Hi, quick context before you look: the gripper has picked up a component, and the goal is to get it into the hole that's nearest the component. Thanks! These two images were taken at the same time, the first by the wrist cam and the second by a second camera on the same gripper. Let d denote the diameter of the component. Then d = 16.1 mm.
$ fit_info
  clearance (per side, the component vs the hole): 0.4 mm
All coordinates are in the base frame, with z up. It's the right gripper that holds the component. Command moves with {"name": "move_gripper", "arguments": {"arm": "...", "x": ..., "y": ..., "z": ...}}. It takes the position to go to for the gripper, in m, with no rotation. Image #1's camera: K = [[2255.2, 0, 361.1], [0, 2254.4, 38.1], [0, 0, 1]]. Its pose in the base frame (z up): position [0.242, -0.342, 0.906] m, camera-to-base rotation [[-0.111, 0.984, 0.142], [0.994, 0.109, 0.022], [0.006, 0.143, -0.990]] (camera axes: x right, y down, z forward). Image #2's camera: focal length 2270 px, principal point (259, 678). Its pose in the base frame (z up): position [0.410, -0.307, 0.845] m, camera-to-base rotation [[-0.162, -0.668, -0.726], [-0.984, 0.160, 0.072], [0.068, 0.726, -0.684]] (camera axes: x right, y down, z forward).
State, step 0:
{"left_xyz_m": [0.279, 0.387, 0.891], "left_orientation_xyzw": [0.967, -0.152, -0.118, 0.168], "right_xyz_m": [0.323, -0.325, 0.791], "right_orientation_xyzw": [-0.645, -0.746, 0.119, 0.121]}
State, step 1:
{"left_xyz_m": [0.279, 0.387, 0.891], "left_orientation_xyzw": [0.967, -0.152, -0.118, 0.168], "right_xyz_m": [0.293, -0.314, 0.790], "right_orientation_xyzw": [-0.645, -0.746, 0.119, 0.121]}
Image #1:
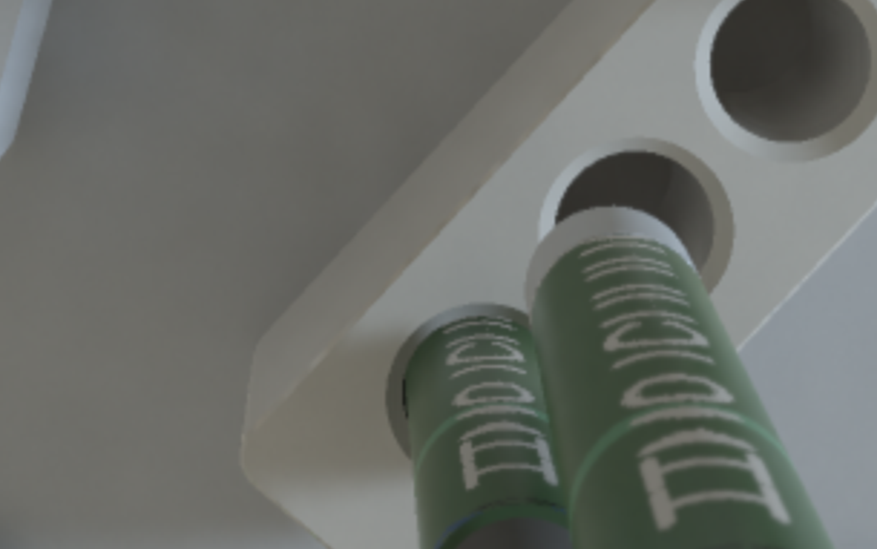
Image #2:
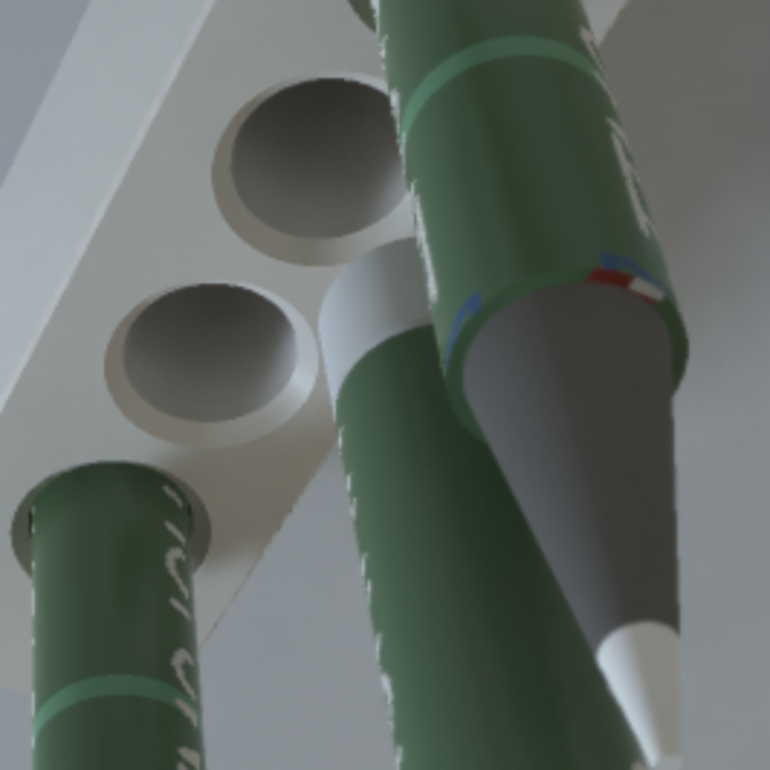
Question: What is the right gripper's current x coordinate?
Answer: 0.293 m

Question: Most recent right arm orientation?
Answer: [-0.645, -0.746, 0.119, 0.121]

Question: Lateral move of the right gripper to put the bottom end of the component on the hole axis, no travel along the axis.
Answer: {"name": "move_gripper", "arguments": {"arm": "right", "x": 0.292, "y": -0.309, "z": 0.790}}

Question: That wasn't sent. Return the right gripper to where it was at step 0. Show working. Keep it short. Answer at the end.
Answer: Now at [0.293, -0.314, 0.790]
Move by [0.030, -0.011, 0.001]
x: 0.293 + 0.030 = 0.323
y: -0.314 - 0.011 = -0.325
z: 0.790 + 0.001 = 0.791
=> {"name": "move_gripper", "arguments": {"arm": "right", "x": 0.323, "y": -0.325, "z": 0.791}}
